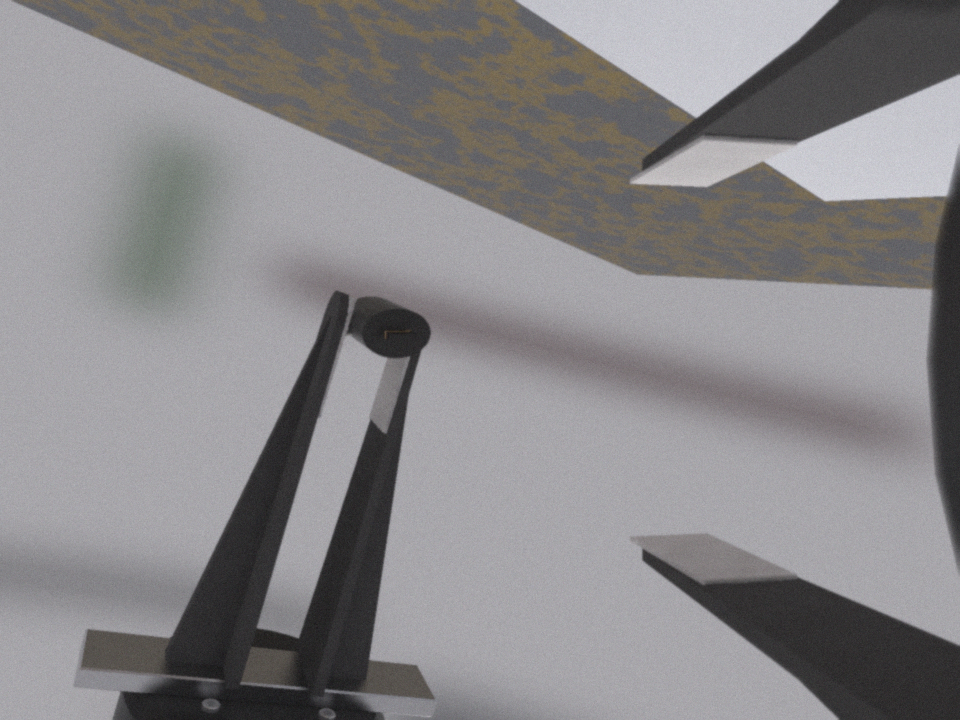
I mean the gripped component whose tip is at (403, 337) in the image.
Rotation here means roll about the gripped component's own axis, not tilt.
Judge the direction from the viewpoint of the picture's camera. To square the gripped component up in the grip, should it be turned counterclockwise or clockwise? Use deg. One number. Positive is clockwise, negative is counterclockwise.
16

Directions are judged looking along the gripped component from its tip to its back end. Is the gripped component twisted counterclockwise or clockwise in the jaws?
counterclockwise

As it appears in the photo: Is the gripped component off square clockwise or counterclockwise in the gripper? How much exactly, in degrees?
counterclockwise, 16 degrees
